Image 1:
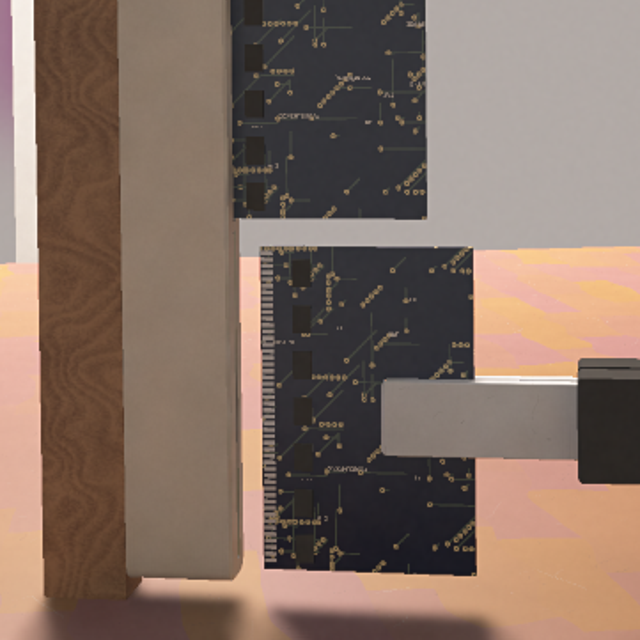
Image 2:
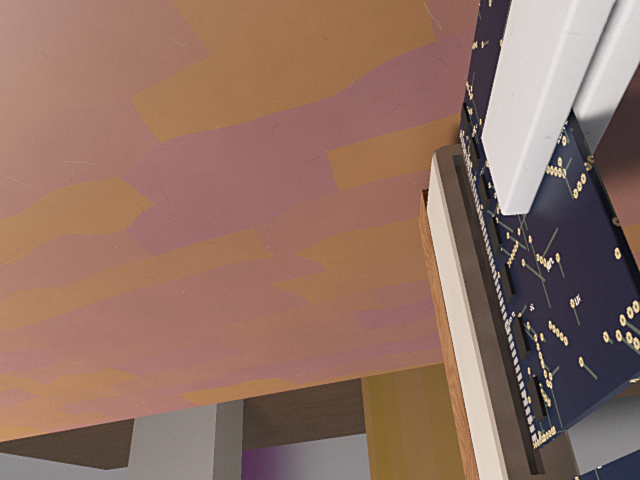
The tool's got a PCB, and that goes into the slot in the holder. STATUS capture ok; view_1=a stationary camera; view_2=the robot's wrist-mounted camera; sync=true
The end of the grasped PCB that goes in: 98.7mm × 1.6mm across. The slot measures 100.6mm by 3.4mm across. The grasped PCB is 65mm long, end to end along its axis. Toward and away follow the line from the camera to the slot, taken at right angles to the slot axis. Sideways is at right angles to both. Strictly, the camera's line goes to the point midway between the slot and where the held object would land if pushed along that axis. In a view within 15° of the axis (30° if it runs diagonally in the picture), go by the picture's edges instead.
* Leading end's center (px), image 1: [262, 407]
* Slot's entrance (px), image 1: [236, 394]
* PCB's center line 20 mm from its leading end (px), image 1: [326, 408]
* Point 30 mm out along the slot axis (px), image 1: [333, 397]
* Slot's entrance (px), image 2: [490, 285]
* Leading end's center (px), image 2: [492, 261]
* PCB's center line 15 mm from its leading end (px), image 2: [502, 233]
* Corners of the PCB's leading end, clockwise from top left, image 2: [459, 138], [464, 137], [538, 436], [531, 436]
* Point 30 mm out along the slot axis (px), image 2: [510, 229]
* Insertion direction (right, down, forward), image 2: [0.12, 0.53, 0.84]
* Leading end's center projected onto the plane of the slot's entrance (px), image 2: [487, 274]
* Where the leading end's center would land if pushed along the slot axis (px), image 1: [236, 406]
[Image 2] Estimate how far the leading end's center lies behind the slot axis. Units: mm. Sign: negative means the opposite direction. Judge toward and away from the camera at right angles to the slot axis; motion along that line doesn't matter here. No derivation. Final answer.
3.3
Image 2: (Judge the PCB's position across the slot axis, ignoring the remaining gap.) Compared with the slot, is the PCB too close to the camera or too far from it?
Too far
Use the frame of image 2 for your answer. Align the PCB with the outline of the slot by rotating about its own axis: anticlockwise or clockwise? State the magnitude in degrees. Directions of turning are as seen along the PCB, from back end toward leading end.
0.9 degrees anticlockwise
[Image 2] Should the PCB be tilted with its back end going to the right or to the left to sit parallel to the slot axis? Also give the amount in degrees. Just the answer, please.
0.3 degrees left
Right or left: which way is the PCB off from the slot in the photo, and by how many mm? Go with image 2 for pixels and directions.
Left, 1.6 mm
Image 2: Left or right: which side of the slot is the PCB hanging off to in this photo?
left
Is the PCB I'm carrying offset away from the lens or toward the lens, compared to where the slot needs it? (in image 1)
It's offset away from the lens.
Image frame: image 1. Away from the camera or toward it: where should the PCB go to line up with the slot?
Toward it
